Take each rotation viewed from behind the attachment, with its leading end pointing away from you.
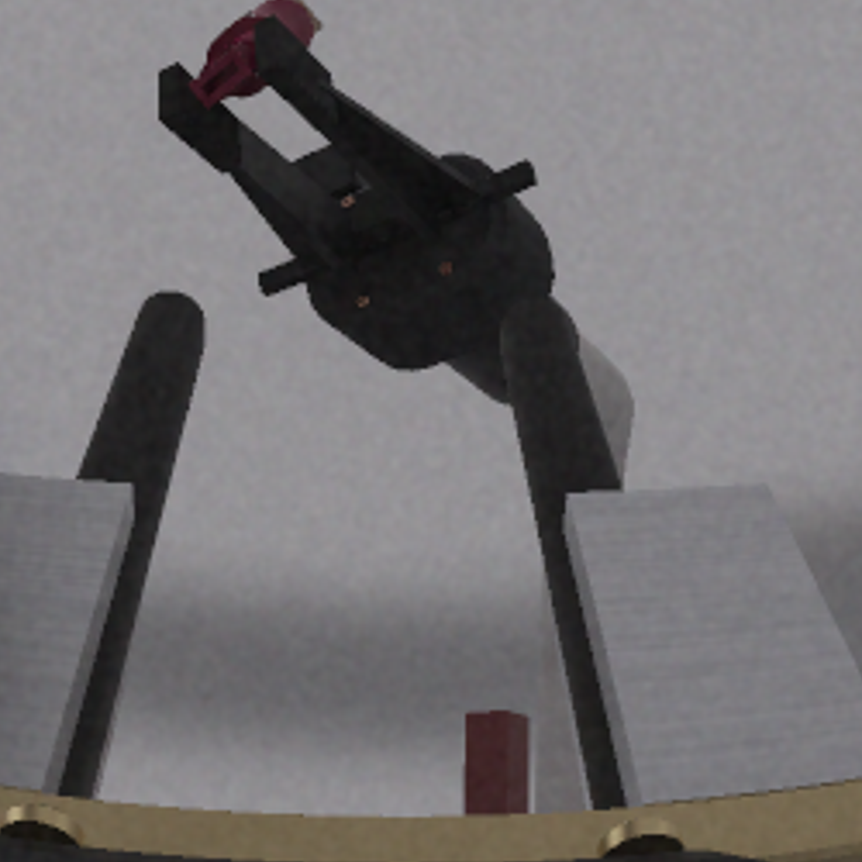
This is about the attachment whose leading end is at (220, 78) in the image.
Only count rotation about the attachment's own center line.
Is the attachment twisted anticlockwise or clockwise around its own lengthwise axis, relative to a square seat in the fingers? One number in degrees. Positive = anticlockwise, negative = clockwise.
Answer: -13

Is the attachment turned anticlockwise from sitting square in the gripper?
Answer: No
